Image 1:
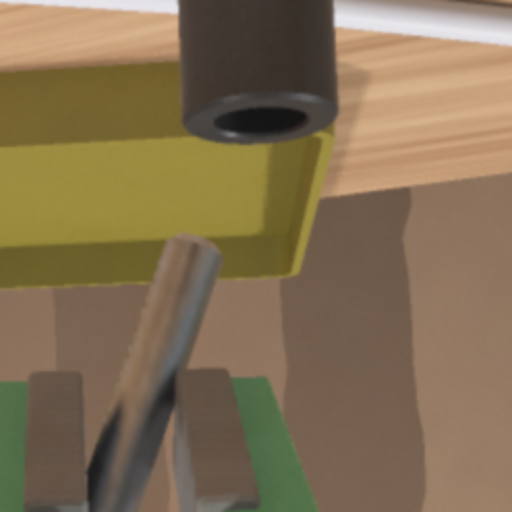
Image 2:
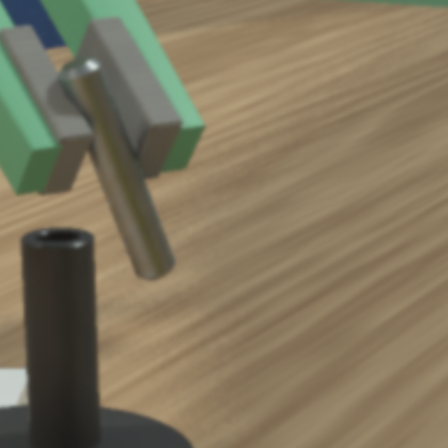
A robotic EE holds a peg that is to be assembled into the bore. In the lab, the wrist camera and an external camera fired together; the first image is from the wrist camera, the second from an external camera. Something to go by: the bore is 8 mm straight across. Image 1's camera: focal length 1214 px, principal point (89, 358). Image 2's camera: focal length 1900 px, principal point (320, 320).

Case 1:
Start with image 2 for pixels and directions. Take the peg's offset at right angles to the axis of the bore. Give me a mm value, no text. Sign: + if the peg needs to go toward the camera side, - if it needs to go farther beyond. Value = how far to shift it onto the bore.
-33.1
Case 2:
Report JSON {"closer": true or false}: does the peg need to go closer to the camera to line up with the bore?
{"closer": false}
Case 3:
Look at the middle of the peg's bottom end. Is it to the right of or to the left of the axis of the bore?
Right
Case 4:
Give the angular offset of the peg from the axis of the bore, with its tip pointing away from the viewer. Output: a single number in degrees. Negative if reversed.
+8.8
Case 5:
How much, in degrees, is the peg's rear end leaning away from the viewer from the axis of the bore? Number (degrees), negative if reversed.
-8.8
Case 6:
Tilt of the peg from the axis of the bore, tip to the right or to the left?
Right
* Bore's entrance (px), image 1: (259, 123)
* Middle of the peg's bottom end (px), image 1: (197, 241)
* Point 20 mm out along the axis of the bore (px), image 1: (268, 352)
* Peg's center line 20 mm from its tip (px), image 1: (142, 403)
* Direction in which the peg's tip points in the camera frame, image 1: [0.33, -0.93, 0.15]
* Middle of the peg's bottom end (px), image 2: (158, 273)
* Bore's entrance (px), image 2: (57, 236)
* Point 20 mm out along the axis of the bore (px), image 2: (53, 128)
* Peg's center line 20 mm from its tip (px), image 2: (117, 167)
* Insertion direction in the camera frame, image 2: [0.00, 0.95, 0.31]
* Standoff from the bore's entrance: 2.2 mm
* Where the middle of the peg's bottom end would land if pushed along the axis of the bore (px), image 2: (158, 285)
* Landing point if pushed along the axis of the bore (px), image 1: (197, 223)
